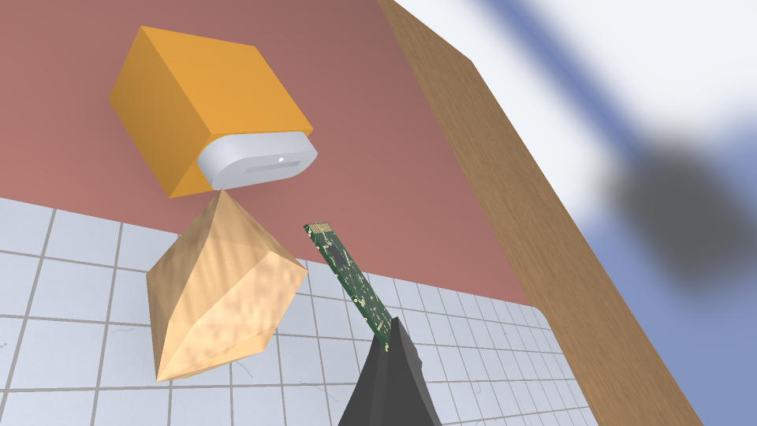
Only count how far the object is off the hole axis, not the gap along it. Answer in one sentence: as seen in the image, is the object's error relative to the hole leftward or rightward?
Its error is rightward.
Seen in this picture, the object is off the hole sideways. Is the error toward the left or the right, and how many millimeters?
Toward the right, 1.0 mm
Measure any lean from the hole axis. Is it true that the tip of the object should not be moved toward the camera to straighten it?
Yes
